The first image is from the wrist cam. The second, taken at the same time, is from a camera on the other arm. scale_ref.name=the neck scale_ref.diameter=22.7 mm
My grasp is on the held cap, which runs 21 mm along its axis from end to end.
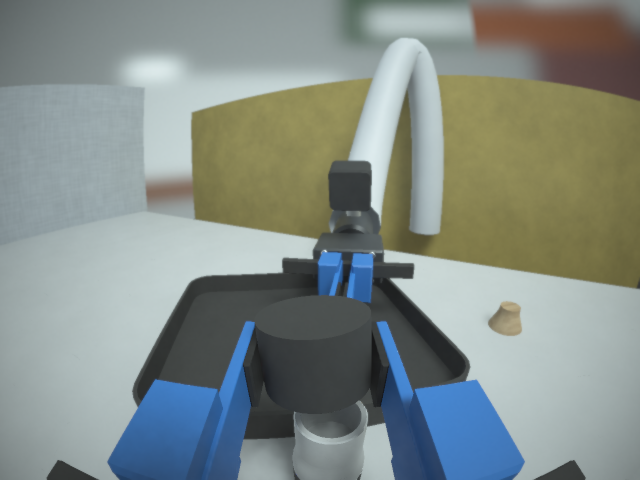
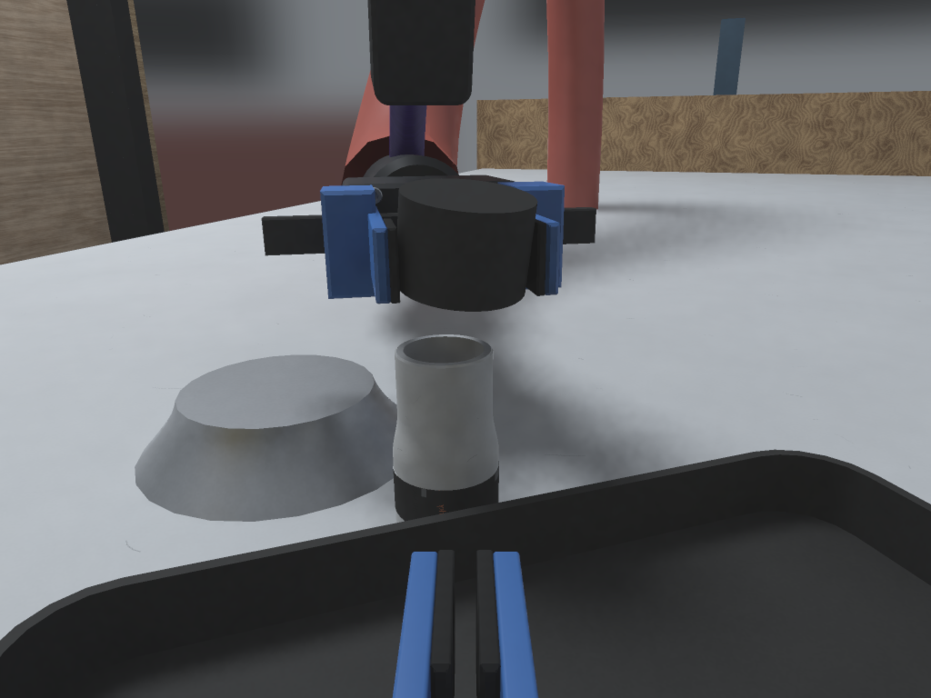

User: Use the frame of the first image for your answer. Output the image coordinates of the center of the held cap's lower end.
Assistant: (318, 380)
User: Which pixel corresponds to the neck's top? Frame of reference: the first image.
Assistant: (330, 414)
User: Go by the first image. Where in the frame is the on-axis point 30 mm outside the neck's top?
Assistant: (334, 337)
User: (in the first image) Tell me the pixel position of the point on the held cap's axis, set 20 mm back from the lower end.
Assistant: (312, 315)
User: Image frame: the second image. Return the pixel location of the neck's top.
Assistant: (443, 349)
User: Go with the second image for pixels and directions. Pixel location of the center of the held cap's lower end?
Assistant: (460, 286)
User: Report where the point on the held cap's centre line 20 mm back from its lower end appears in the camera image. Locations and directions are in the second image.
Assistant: (468, 197)
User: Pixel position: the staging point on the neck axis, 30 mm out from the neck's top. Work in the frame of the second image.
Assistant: (441, 217)
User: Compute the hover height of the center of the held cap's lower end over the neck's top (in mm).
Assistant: 14.7 mm
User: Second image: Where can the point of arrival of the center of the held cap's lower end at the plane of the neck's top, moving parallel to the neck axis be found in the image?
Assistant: (461, 348)
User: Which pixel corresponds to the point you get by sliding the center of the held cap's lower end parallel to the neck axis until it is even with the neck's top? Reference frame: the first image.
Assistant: (317, 414)
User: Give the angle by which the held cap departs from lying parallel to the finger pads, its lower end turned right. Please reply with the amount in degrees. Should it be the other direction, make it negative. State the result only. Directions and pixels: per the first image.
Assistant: +4
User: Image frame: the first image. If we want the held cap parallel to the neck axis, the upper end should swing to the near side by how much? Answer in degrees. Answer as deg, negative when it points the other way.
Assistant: +8
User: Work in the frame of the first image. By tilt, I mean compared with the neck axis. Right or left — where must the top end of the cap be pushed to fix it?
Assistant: It must be pushed to the right.
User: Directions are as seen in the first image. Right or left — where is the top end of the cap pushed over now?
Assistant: It is pushed over to the left.
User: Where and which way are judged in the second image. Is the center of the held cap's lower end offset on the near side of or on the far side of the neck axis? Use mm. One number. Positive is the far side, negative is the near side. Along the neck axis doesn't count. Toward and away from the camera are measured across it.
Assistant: +0.3
